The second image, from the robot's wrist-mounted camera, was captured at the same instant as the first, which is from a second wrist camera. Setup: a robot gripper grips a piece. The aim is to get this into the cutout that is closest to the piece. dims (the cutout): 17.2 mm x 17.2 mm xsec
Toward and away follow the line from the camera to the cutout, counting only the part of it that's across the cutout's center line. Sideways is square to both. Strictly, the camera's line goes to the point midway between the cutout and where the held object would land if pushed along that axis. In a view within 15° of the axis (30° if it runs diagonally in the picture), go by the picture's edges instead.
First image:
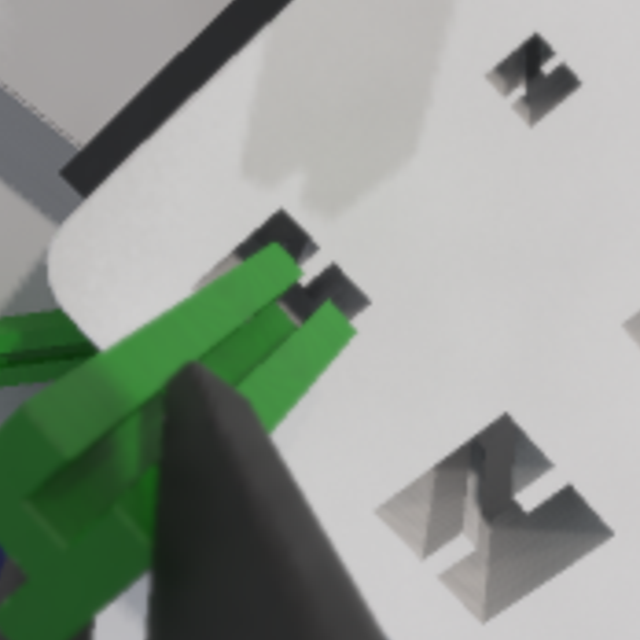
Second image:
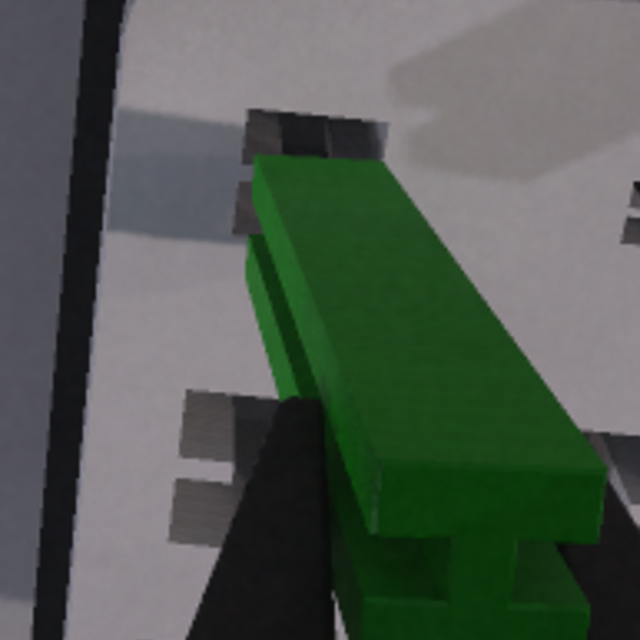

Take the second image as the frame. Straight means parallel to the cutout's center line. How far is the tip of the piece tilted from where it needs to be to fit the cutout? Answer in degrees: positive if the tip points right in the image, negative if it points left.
-6°

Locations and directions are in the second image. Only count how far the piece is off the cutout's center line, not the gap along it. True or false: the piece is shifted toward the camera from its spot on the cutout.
False

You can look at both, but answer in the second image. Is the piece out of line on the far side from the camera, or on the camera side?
On the far side from the camera, 1.1 mm.

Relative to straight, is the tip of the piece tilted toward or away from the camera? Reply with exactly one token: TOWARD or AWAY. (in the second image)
AWAY

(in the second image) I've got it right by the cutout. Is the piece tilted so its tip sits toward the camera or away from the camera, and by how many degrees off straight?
Tip away from the camera, 8°

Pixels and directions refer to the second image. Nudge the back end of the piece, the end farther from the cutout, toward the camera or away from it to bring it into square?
Away from it
